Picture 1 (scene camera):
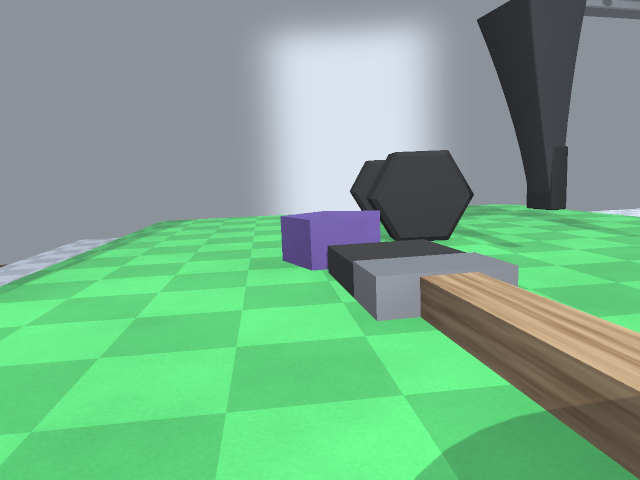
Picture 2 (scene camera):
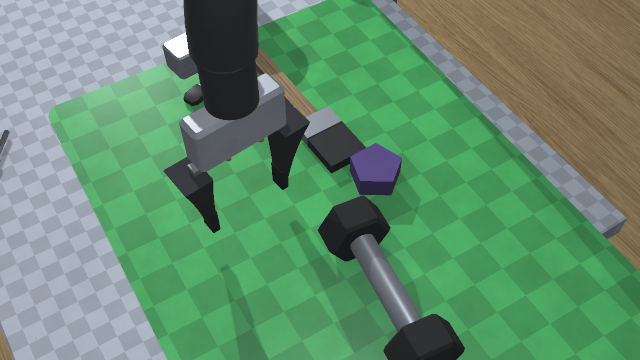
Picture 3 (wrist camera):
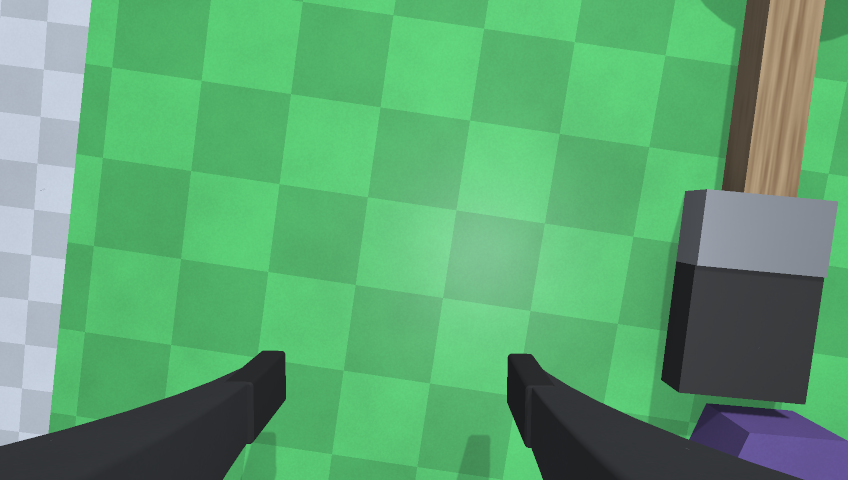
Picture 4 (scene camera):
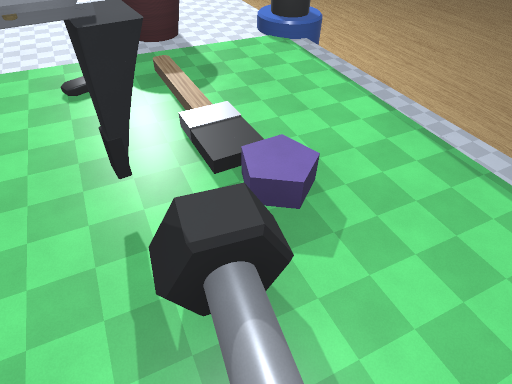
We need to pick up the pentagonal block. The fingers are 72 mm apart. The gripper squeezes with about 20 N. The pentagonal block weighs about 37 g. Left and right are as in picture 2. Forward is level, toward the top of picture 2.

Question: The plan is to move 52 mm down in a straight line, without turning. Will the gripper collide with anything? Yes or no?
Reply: Yes
